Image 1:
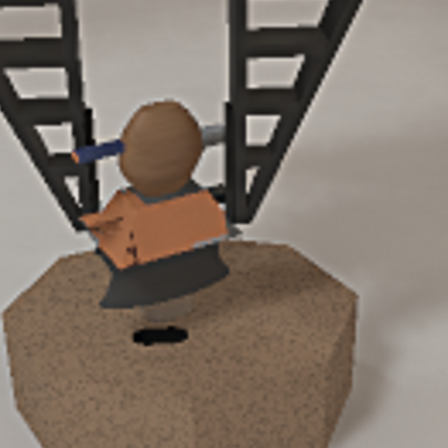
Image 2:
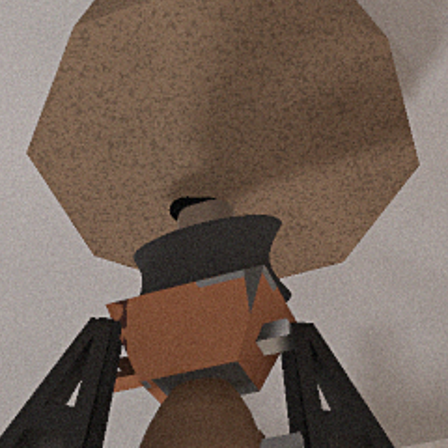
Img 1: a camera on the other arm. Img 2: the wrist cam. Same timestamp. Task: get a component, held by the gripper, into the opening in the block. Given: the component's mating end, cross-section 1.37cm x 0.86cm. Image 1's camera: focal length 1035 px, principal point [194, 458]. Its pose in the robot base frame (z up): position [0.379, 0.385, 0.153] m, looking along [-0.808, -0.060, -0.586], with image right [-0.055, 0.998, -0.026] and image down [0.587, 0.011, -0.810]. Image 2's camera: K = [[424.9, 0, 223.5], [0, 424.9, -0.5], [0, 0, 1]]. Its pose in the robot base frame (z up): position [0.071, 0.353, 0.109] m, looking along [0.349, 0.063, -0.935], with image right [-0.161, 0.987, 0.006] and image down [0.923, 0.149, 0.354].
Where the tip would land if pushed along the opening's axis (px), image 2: [207, 198]
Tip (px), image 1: [167, 310]
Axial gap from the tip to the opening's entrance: 4.8 mm
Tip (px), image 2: [206, 214]
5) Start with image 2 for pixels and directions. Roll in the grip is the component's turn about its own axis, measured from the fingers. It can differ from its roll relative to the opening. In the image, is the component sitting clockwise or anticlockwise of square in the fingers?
anticlockwise
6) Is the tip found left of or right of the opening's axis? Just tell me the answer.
Right
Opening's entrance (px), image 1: [160, 335]
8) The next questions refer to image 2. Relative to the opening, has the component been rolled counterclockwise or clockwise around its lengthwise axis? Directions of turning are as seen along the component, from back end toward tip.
Counterclockwise
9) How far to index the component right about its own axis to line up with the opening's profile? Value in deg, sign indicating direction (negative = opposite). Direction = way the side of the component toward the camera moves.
+24
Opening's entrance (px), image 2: [197, 210]
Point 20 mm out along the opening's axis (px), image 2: [192, 291]
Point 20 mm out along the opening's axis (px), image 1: [156, 261]
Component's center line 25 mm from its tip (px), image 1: [163, 218]
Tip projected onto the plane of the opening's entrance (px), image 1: [168, 327]
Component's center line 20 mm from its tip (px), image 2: [203, 307]
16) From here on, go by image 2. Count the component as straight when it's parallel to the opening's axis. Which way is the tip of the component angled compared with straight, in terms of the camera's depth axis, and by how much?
Toward the camera, 5°
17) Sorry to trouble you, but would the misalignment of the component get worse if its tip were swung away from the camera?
No
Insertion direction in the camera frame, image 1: [0.03, 0.81, 0.59]
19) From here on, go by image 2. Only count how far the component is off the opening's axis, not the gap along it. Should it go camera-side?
No.
